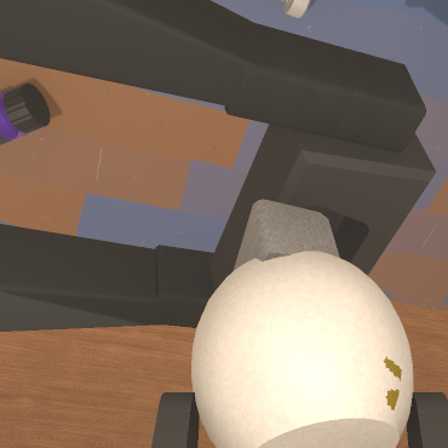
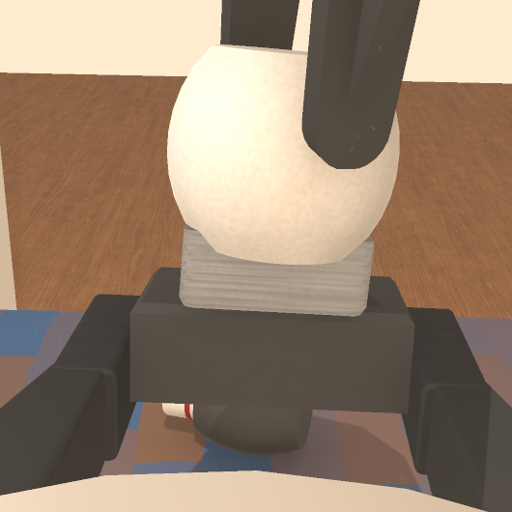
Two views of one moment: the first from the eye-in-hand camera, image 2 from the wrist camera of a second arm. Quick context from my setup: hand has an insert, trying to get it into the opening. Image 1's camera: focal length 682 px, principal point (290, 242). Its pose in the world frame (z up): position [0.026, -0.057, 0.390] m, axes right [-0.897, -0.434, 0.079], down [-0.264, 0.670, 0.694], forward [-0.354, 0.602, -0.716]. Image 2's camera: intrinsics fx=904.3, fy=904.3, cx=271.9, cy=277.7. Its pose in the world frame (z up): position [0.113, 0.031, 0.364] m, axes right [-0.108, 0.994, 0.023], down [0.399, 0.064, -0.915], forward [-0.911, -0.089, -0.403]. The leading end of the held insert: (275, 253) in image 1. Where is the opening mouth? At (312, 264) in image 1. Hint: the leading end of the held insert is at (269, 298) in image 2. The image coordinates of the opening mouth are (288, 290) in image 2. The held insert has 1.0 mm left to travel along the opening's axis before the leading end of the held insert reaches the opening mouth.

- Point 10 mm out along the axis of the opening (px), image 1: (326, 306)
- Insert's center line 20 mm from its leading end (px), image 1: (297, 350)
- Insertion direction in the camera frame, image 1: [-0.22, -0.73, 0.65]
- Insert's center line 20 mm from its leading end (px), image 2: (281, 172)
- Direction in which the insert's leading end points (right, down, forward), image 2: [-0.09, 0.96, 0.27]
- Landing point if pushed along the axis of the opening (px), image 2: (268, 305)
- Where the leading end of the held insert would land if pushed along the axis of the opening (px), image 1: (274, 249)
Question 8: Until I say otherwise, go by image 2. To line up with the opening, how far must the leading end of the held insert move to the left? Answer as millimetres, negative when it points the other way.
-3.1
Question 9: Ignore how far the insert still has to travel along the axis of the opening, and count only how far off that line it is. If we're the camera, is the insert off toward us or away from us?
toward us
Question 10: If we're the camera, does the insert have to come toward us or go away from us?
away from us
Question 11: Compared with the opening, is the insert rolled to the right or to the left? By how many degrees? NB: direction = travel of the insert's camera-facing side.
Right, 8°
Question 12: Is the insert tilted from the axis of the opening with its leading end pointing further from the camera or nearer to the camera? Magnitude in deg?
Further, 1°
